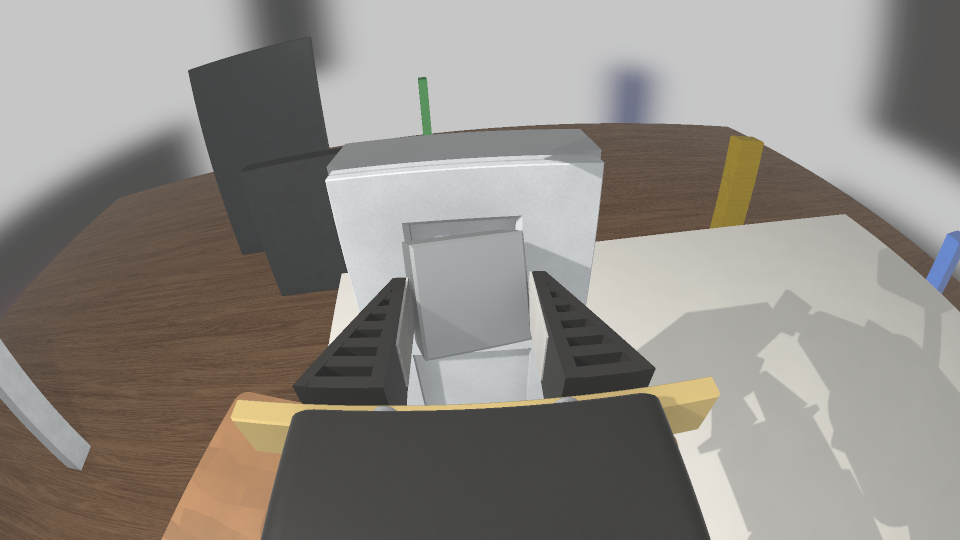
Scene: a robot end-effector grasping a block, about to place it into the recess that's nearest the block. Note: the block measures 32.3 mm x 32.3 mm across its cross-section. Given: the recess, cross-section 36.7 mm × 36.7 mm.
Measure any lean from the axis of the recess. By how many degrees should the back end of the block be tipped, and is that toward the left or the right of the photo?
14°, toward the left.
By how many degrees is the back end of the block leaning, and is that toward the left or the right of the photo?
14°, toward the right.
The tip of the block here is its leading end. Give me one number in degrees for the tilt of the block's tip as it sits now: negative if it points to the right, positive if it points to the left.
+14°
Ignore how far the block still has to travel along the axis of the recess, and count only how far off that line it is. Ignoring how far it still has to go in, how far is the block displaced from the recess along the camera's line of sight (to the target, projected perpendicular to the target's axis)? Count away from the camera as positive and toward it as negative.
-4.3 mm
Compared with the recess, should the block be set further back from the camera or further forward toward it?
Further back
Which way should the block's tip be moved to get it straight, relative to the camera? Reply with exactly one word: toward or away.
toward
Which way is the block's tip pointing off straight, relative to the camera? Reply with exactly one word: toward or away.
away
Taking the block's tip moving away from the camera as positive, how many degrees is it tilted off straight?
28°
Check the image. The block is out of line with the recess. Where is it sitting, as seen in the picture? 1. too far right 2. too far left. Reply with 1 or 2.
2
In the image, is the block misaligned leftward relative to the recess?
Yes
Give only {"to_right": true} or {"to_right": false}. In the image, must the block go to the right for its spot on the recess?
{"to_right": true}
